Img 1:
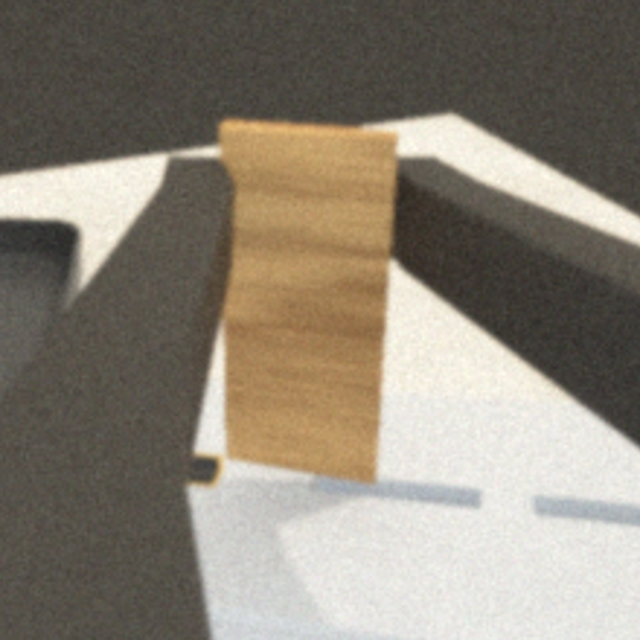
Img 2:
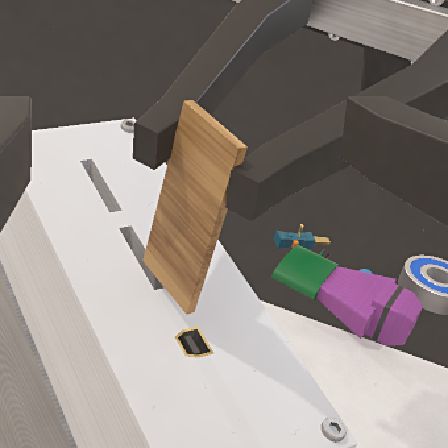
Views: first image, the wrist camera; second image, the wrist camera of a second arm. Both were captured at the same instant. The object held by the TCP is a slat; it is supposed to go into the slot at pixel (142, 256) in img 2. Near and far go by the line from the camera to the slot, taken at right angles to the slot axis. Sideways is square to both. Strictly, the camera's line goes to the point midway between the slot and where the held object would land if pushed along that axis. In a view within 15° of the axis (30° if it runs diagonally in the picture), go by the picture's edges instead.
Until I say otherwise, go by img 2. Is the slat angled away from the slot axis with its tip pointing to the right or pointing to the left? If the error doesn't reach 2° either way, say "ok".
right
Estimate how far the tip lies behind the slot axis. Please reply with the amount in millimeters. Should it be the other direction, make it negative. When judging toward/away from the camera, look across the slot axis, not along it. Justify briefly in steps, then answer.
Img 2: tip at [167, 286], slot at [142, 256]
Img 1: tip at [300, 466], slot at [393, 489]
Let g be the gap along the axis, d the offset away from img 2's camera, and s the offset to the right in img 2
s ≈ 11.4 mm
In img 2 it looks -5.9 mm out along the axis: 0.69 g + 0.73 d - 0.02 s = -5.9
In img 1 it looks 4.3 mm out along the axis: 0.78 g - 0.52 d - 0.34 s = 4.3
Solving: g = 3.3 mm, d = -10.8 mm
=> -10.8
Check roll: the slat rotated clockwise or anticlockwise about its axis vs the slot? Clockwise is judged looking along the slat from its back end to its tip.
anticlockwise
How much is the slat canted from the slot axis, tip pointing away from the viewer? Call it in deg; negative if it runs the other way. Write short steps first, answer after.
If it were straight, the slat would be seen about 42° from end-on
It's seen about 49° from end-on
Its back end leans 49 - 42 = 7° away from the viewer, so its tip points toward the viewer
=> -7
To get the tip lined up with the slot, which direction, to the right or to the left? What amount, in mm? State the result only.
11.4 mm left
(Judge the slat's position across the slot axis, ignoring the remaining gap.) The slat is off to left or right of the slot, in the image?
Right
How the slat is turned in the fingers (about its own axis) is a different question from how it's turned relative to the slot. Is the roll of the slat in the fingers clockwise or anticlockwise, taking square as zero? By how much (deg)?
20° clockwise
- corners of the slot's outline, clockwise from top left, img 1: [315, 471], [483, 488], [480, 509], [308, 490]
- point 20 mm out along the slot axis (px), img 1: [383, 390]
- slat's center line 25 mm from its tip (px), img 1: [302, 347]
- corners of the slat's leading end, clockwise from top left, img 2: [142, 261], [150, 259], [194, 312], [186, 315]
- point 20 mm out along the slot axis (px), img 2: [157, 217]
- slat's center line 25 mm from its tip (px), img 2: [184, 227]
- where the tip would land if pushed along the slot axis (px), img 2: [164, 292]
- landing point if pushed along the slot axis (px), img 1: [302, 482]
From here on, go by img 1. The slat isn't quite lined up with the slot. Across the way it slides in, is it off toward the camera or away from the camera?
away
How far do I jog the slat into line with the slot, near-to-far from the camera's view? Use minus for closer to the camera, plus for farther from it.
-3.7 mm
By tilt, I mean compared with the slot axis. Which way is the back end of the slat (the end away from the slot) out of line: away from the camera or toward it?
Toward it
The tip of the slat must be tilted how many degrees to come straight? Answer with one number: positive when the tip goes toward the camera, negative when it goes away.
+3°
